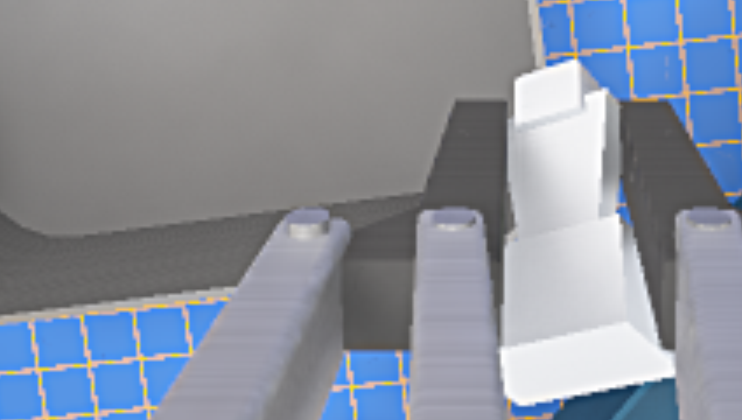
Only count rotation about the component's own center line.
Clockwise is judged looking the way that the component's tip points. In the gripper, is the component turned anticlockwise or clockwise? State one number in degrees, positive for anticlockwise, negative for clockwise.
28.7
